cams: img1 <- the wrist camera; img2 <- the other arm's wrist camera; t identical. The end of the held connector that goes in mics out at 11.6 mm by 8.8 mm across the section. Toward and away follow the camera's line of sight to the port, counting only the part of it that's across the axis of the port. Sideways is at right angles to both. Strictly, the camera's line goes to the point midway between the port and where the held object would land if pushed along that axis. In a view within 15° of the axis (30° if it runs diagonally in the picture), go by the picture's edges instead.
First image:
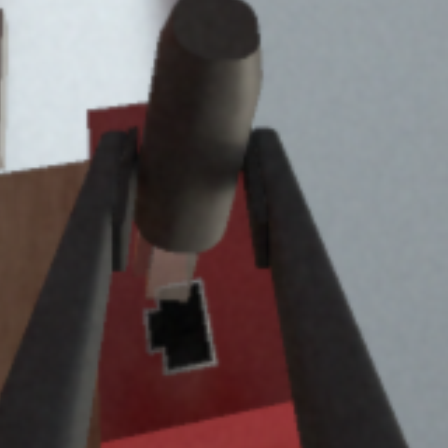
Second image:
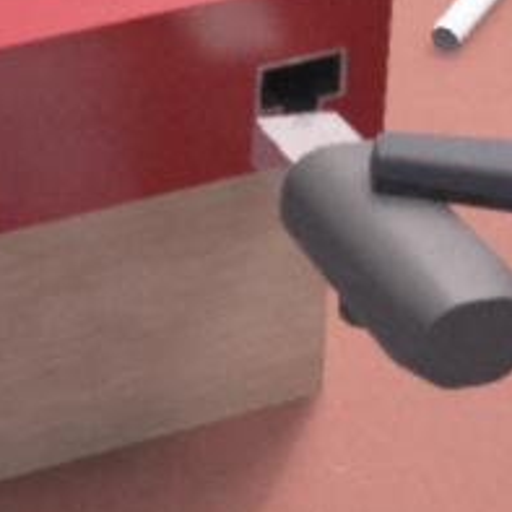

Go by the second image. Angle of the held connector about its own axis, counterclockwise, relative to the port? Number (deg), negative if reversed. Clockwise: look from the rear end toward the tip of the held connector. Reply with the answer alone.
-9.1
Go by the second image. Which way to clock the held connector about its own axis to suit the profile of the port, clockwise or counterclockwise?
counterclockwise
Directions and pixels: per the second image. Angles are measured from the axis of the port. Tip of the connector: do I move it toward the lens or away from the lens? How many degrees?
Toward the lens, 7.7°
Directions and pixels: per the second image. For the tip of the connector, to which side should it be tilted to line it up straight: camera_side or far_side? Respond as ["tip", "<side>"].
["tip", "camera_side"]
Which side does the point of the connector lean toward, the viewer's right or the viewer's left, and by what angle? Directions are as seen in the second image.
The viewer's left, 4.4°
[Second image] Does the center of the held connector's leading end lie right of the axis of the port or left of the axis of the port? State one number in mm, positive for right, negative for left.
-5
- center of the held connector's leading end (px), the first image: (166, 263)
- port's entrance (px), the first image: (184, 324)
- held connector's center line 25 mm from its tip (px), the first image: (188, 156)
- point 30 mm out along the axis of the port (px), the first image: (181, 203)
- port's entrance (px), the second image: (300, 81)
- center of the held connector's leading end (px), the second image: (291, 136)
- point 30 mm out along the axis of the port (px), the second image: (398, 214)
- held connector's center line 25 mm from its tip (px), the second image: (374, 229)
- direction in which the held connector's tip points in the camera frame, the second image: [-0.29, -0.39, 0.87]
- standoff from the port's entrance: 9 mm
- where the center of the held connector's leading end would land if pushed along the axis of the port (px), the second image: (266, 100)
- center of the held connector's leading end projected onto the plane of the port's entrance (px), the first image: (167, 294)
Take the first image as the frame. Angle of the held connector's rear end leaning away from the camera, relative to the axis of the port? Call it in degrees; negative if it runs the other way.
0.9
